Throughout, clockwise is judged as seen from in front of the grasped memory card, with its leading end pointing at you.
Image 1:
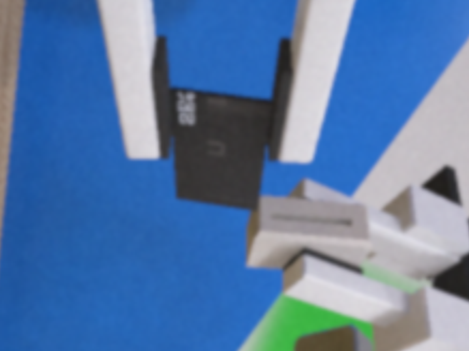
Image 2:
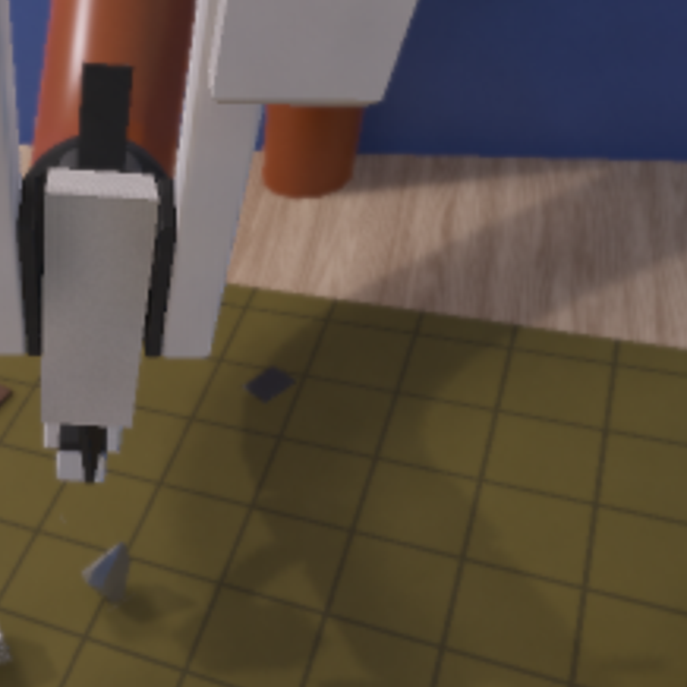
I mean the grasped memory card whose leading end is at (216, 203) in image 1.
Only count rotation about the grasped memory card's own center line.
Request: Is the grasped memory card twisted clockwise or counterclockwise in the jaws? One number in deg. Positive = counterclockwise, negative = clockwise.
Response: +10
